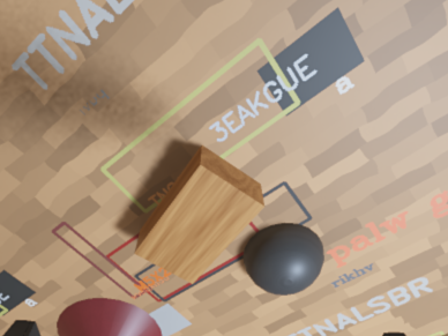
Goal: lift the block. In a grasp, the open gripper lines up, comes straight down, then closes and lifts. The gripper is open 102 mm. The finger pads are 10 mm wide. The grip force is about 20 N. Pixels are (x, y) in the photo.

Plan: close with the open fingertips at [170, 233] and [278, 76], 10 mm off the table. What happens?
A finger hits the block on the way in.
